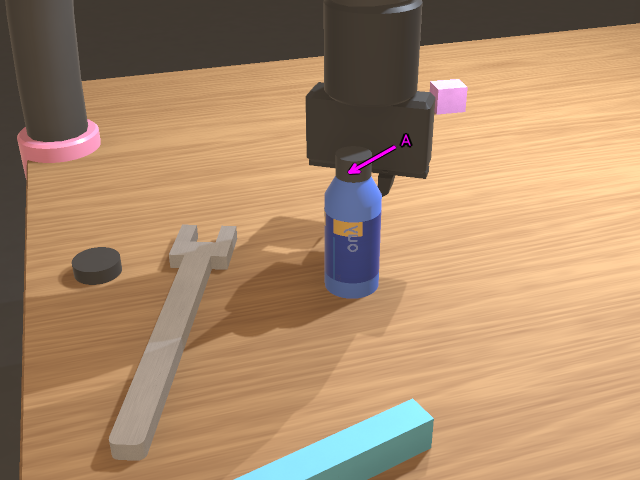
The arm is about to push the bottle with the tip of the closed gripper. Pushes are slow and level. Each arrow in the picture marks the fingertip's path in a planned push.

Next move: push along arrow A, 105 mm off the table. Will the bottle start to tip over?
Yes.

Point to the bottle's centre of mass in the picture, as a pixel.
[352, 229]
